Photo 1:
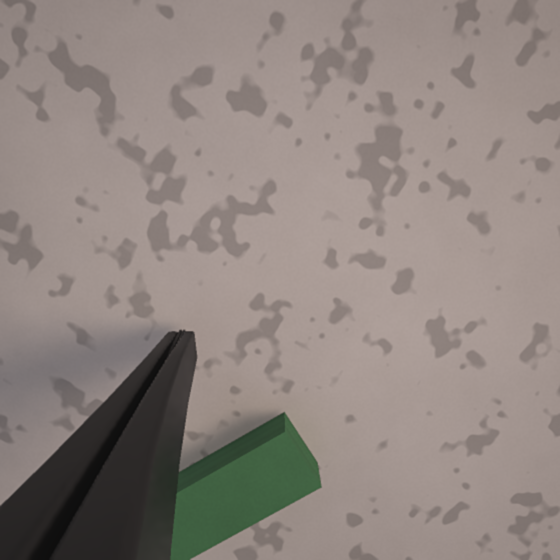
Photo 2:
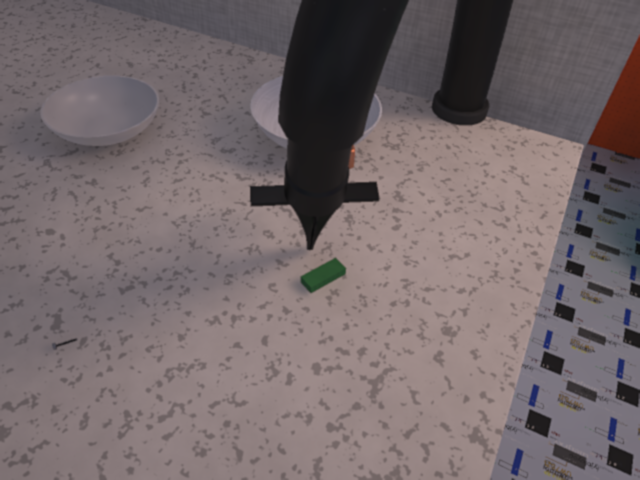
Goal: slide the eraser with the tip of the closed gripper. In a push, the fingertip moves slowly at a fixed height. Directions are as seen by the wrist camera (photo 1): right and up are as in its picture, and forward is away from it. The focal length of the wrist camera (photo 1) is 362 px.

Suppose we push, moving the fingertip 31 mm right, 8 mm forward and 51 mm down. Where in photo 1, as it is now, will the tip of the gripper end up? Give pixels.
[290, 503]

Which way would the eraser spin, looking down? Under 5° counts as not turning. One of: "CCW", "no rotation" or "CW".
CW

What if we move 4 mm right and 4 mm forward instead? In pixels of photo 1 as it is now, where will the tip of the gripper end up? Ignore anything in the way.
[200, 339]
